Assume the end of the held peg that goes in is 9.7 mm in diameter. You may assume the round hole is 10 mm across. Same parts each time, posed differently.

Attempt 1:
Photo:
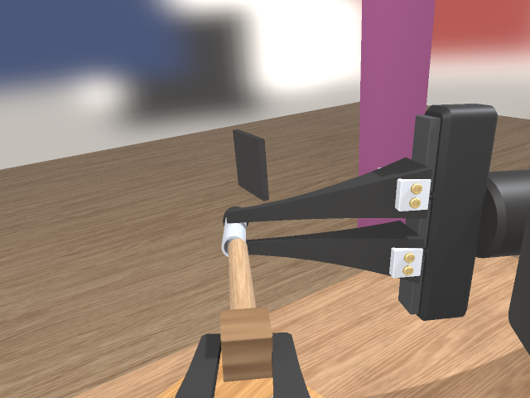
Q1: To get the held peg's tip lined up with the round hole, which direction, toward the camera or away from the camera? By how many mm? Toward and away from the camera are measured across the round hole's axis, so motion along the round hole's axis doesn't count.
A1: Away, 0.3 mm
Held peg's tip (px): (237,247)
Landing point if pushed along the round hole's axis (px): (237,247)

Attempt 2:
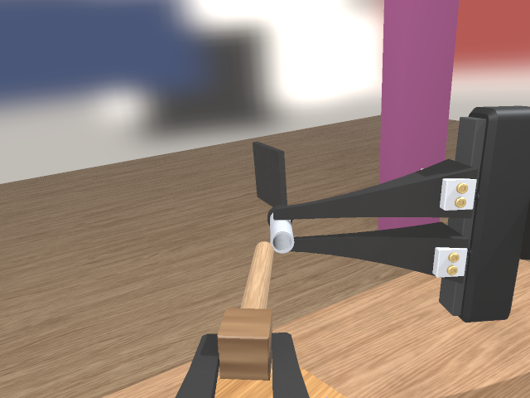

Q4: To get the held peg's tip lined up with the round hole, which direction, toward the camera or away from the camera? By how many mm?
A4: Toward, 1.2 mm
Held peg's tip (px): (264,250)
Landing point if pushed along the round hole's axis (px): (264,245)

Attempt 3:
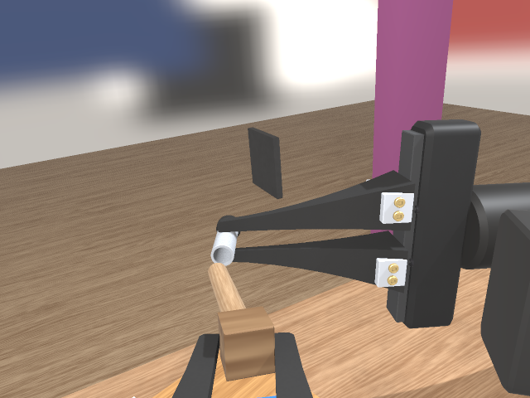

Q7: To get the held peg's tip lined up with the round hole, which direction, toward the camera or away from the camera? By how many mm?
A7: Toward, 3.0 mm
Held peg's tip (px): (217,271)
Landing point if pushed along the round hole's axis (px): (220,260)

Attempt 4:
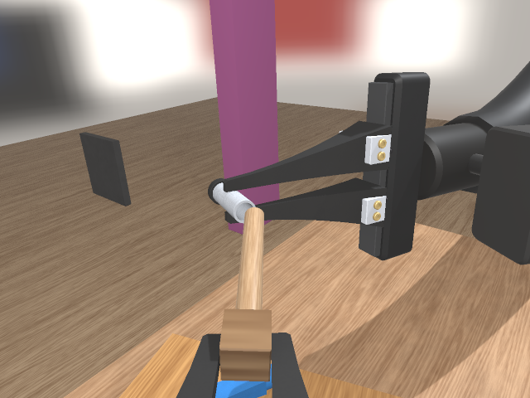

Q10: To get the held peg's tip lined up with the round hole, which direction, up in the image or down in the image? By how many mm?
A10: Down, 1.8 mm
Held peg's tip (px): (254,215)
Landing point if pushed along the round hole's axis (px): (245,208)

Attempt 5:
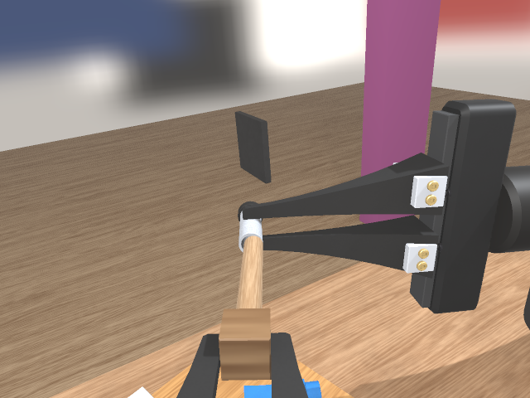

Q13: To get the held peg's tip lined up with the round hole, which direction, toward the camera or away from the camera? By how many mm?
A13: Away, 0.9 mm
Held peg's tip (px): (253,244)
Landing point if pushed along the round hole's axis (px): (253,242)

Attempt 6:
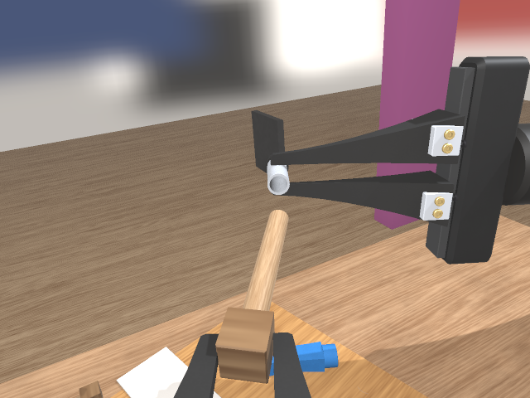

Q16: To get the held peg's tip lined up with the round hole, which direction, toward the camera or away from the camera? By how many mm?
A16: Toward, 6.8 mm
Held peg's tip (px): (278,218)
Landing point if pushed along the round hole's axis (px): (277,195)

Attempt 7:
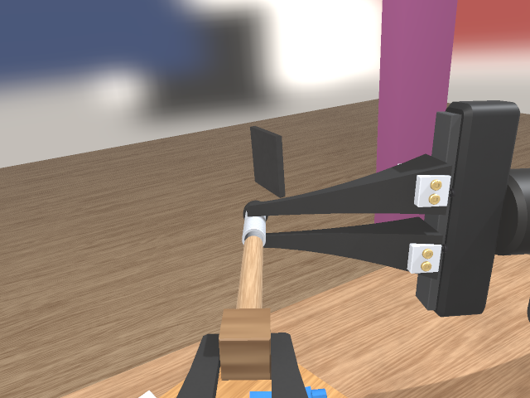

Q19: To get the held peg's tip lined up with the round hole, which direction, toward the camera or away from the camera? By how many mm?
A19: 0.0 mm
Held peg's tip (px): (253,244)
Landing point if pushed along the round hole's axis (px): (253,239)

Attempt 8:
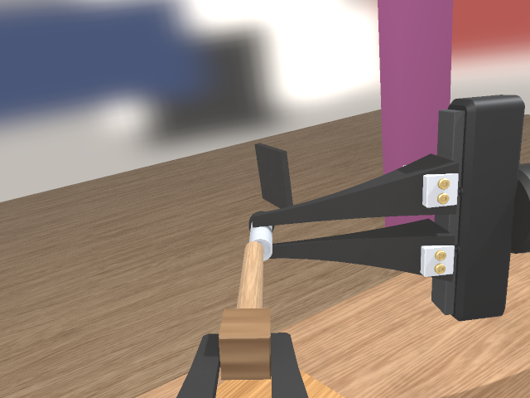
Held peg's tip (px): (254,250)
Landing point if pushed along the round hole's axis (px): (254,250)
